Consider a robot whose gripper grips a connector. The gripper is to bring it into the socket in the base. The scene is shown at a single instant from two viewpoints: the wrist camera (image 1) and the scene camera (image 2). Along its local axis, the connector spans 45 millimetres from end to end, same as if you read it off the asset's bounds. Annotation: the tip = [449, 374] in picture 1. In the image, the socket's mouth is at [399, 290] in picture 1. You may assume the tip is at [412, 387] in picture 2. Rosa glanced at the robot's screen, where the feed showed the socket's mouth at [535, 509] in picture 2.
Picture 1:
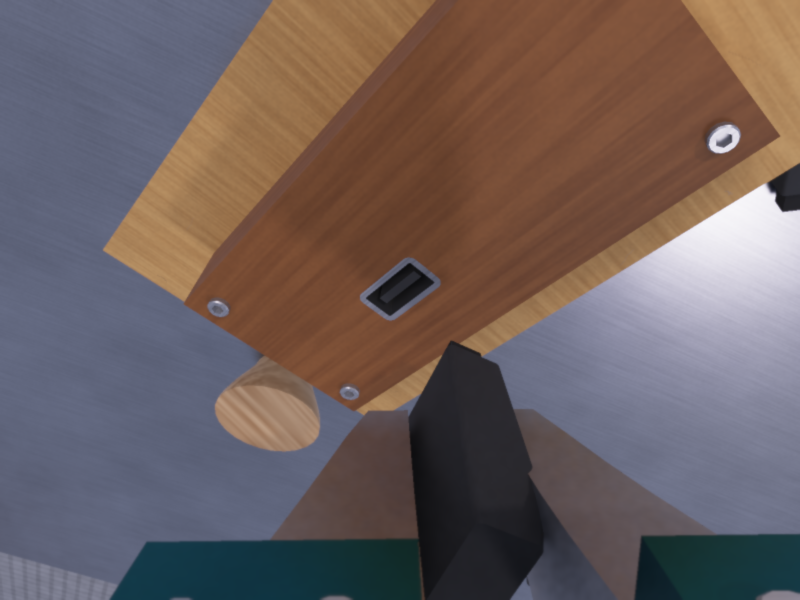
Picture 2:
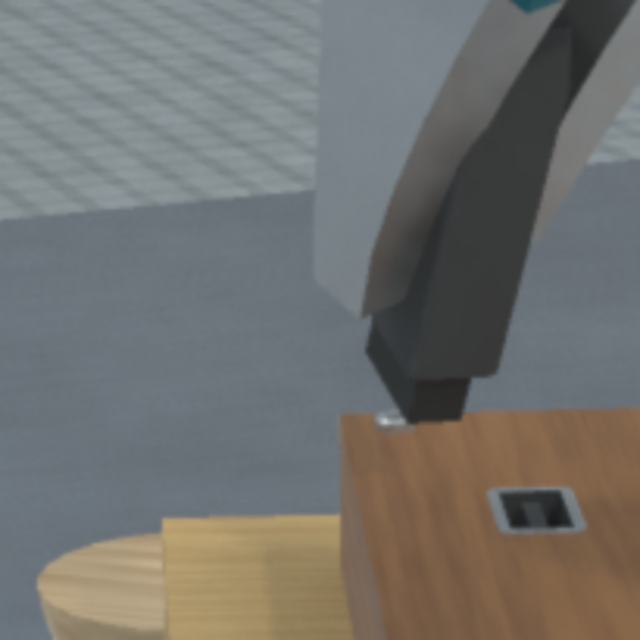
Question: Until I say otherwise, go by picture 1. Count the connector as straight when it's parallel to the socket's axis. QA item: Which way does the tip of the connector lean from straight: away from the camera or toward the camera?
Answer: The tip leans 22° away from the camera.

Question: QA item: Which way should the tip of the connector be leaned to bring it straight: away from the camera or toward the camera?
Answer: The tip should be leaned 22° toward the camera.
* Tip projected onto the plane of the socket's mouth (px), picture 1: [453, 321]

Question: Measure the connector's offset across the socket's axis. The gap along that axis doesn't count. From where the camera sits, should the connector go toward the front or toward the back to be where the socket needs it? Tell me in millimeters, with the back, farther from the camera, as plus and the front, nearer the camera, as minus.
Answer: -6 mm

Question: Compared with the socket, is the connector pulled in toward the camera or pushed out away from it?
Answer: Pushed out
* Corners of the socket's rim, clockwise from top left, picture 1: [365, 298], [409, 262], [435, 282], [390, 316]
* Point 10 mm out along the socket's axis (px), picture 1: [392, 327]
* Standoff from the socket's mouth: 13 mm

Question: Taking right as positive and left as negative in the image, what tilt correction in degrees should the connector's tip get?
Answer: 4°

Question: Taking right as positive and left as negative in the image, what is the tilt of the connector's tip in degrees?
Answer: -4°
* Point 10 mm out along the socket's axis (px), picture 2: [536, 412]
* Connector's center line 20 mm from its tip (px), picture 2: [453, 216]

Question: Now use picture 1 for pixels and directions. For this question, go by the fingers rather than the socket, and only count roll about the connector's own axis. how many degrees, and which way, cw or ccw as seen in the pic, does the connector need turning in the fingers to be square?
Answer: 25° ccw
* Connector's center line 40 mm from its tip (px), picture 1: [476, 546]
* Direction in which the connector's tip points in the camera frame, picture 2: [-0.19, 0.77, 0.61]
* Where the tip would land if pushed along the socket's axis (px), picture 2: [412, 518]

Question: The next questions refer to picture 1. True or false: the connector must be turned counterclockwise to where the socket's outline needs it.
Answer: False

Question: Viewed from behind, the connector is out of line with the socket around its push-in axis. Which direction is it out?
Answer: Counterclockwise
